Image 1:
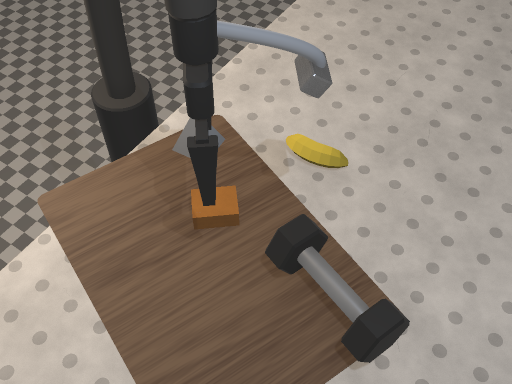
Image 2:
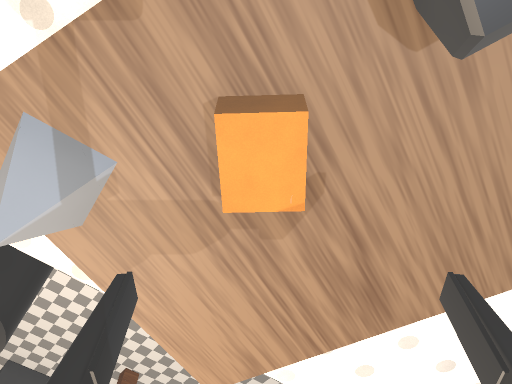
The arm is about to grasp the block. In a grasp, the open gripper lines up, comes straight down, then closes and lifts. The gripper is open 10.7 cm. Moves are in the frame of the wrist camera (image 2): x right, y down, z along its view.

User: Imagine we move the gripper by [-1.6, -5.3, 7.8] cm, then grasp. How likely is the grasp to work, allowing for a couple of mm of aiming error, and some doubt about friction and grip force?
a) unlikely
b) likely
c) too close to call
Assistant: b

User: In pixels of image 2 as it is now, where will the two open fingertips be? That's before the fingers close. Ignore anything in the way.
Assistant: [148, 153] and [347, 153]
